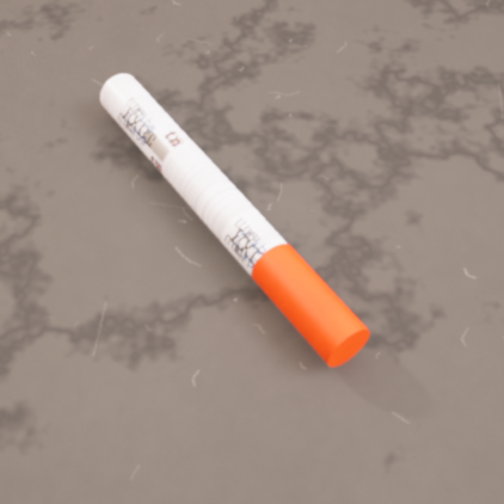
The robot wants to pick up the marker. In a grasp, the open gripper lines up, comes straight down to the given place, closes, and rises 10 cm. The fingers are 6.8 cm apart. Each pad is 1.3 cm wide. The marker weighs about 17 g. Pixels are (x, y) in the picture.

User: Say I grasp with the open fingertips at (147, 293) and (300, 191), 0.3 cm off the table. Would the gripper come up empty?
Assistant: No.
